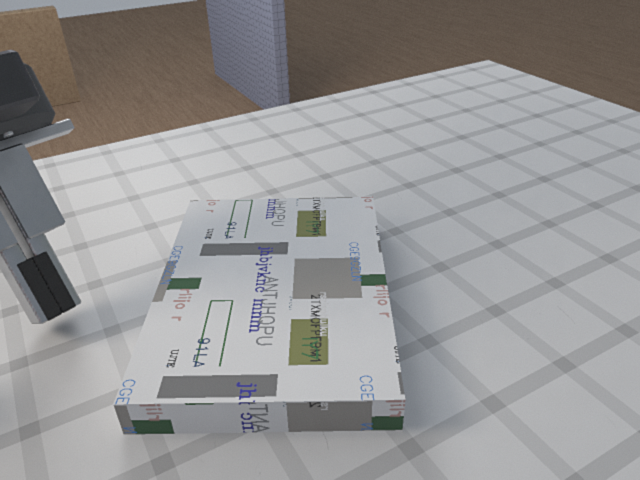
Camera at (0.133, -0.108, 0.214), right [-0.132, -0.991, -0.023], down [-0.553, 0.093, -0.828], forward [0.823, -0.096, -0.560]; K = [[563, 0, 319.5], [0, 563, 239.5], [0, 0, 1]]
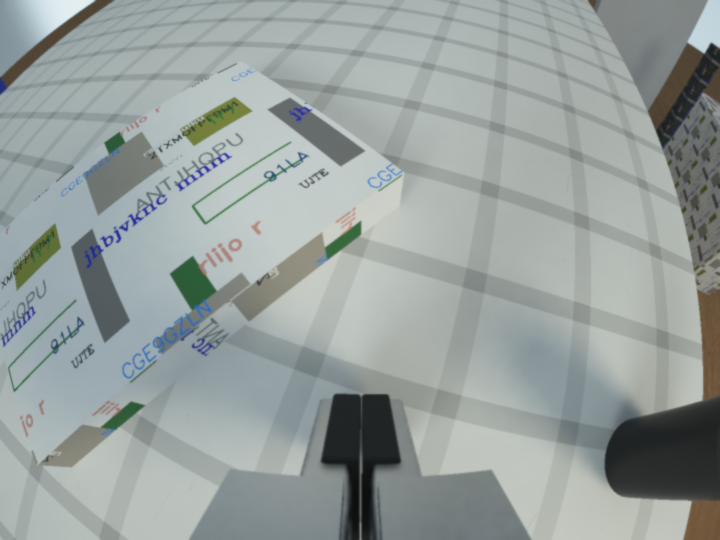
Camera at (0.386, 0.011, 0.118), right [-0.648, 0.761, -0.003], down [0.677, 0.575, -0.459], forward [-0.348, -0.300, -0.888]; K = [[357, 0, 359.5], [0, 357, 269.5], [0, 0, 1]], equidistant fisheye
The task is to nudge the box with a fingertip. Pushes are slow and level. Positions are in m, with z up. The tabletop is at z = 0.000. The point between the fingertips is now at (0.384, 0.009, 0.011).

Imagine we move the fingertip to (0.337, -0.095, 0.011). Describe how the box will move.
It slides, and turns counterclockwise by about 30° (seen from above).

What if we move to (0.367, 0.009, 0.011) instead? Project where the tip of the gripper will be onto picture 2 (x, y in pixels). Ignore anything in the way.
(398, 387)

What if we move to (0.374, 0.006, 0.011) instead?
(374, 399)
